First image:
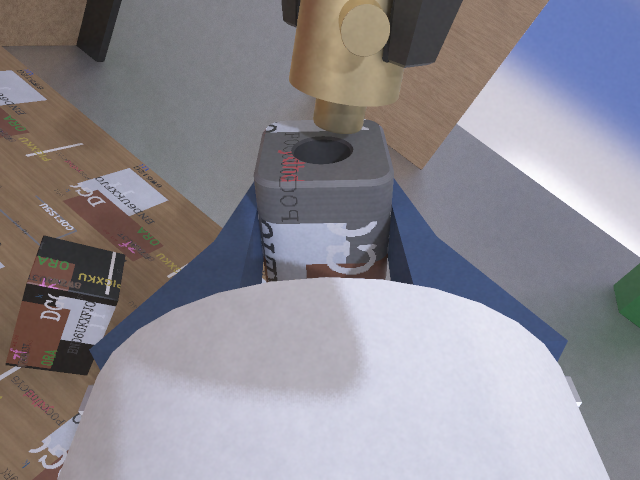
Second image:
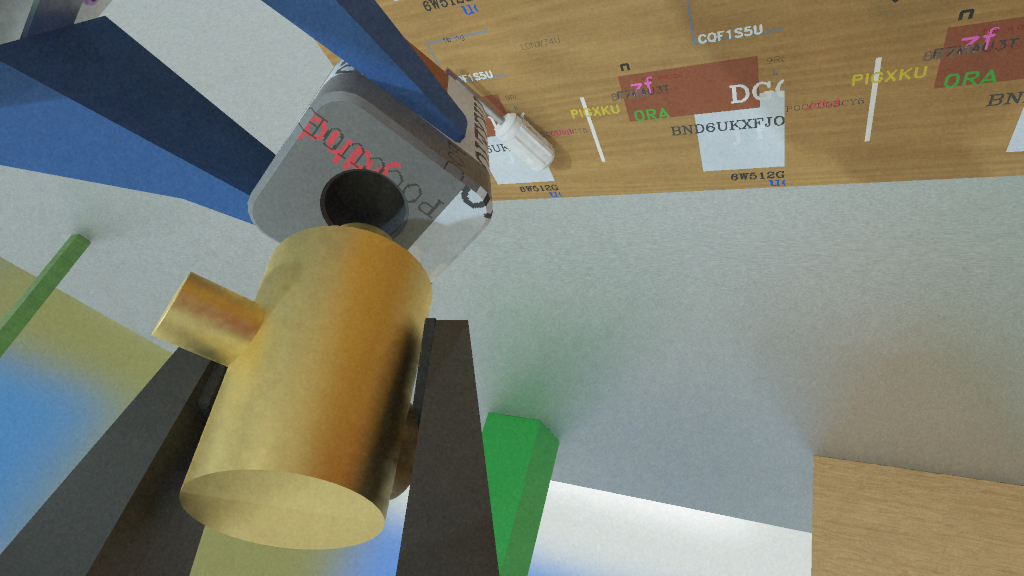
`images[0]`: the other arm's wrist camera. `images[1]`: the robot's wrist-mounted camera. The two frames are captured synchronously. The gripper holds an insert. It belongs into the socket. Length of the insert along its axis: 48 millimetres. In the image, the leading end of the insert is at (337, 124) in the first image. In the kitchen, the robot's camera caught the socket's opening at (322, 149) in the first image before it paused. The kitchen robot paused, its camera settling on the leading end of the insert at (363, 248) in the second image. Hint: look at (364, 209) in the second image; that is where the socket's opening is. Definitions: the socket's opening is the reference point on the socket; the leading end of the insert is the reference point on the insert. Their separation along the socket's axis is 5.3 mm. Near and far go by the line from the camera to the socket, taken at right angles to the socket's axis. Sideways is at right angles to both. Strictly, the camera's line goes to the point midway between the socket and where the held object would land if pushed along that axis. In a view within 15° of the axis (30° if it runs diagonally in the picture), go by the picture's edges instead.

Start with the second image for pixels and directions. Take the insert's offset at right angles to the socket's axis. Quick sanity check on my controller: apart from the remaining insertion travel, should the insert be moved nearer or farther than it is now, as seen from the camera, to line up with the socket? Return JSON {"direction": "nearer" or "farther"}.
{"direction": "nearer"}

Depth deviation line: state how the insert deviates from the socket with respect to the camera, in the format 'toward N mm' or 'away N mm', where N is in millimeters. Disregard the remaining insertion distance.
away 4.9 mm

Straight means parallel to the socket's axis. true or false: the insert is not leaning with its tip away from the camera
true

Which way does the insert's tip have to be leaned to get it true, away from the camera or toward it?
Away

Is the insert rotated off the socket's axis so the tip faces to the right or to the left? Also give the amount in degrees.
1 deg right

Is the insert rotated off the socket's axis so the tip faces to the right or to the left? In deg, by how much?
1 deg right
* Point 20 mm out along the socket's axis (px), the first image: (320, 70)
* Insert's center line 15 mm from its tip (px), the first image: (347, 64)
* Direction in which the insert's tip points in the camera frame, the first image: [-0.14, 0.82, 0.55]
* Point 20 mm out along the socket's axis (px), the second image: (346, 272)
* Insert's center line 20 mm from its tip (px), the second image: (338, 334)
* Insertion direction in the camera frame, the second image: [-0.06, -0.60, 0.79]
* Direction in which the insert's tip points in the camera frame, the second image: [0.01, -0.72, 0.69]
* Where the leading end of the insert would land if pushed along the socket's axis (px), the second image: (367, 233)
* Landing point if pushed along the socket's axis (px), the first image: (337, 143)
